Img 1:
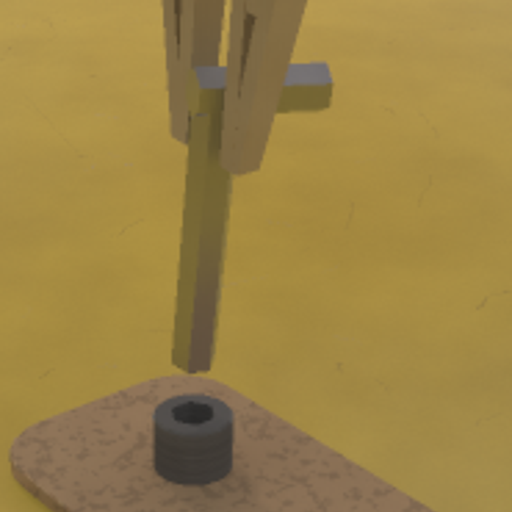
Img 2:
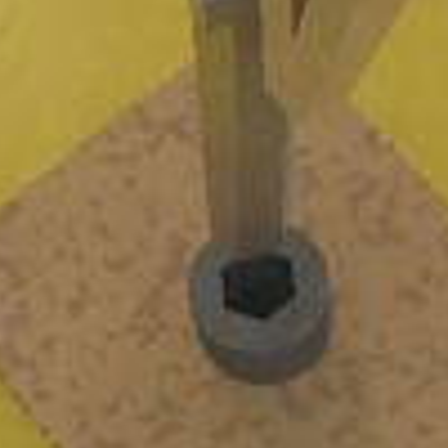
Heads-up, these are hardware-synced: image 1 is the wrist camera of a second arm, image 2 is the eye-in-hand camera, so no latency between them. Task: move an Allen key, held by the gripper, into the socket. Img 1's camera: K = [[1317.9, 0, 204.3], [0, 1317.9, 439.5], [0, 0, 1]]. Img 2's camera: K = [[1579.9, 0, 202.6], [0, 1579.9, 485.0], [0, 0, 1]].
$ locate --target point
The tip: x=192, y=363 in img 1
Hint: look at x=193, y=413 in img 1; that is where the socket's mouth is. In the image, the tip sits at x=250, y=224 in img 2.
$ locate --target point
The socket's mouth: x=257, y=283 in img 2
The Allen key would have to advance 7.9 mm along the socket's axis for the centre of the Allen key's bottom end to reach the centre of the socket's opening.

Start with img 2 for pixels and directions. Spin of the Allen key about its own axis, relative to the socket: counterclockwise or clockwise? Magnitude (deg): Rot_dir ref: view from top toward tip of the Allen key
clockwise, 22 degrees
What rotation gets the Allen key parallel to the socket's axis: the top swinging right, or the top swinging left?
left
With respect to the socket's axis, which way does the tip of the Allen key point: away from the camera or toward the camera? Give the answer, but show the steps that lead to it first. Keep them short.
If it were straight, the Allen key would be seen about 25° from end-on
It's seen about 20° from end-on
Its top leans 25 - 20 = 5° toward the camera, so its tip points away from the camera
Answer: away
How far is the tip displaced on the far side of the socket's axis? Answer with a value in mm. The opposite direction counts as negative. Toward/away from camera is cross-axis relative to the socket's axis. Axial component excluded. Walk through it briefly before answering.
Img 2: tip at x=250, y=224, socket at x=257, y=283
Img 1: tip at x=192, y=363, socket at x=193, y=413
Let g be the gap along the axis, d the offset away from img 2's camera, and s the offset to the right in img 2
s ≈ 0.3 mm
In img 2 it looks 5.1 mm out along the axis: 0.39 g + 0.92 d = 5.1
In img 1 it looks 7.9 mm out along the axis: 0.86 g + 0.51 d + 0.09 s = 7.9
Solving: g = 7.8 mm, d = 2.2 mm
Answer: +2.2
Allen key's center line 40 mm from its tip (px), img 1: x=214, y=124
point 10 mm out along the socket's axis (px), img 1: x=193, y=358
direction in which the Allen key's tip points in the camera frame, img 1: [-0.08, 0.80, 0.60]
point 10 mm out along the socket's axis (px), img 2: x=248, y=237
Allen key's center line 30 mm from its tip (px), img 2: x=248, y=67
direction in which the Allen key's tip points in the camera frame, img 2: [0.03, 0.19, 0.98]
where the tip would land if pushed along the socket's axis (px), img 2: x=257, y=260
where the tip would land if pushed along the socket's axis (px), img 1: x=192, y=406
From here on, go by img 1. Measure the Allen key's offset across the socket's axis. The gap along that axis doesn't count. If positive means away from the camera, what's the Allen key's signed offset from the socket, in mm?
+2.2 mm
